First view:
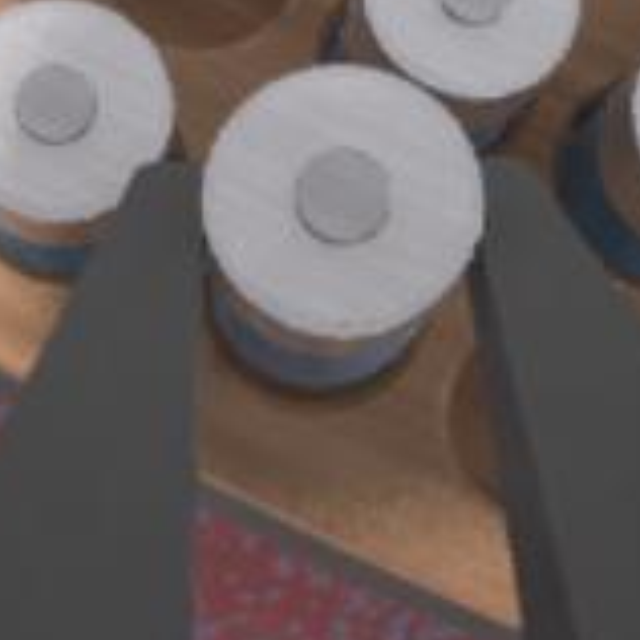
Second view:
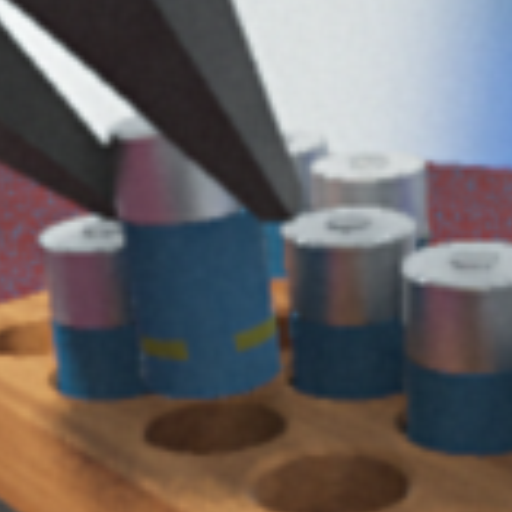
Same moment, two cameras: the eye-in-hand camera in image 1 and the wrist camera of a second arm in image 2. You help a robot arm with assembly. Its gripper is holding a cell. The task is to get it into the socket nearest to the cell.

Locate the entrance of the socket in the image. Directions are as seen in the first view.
(310, 297)
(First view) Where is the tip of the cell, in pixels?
(319, 282)
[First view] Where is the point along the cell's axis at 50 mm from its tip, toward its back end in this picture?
(343, 197)
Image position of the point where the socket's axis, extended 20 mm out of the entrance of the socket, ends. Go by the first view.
(327, 272)
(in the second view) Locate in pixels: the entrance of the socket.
(215, 420)
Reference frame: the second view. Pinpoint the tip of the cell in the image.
(213, 375)
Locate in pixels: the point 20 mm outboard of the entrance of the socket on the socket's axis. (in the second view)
(206, 322)
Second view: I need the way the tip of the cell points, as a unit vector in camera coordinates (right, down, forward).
[0.15, 0.92, 0.37]
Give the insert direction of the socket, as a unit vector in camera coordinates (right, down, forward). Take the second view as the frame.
[0.10, 0.91, 0.40]
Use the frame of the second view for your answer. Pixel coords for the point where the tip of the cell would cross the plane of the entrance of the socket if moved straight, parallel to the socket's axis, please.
(216, 419)
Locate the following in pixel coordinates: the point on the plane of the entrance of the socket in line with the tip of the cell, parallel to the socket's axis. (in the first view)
(312, 293)
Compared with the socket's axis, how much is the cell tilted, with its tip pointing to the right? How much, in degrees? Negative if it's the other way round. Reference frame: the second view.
+3
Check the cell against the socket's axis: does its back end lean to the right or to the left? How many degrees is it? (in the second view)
Left, 3°
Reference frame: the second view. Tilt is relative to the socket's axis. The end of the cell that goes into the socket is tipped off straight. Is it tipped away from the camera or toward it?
toward
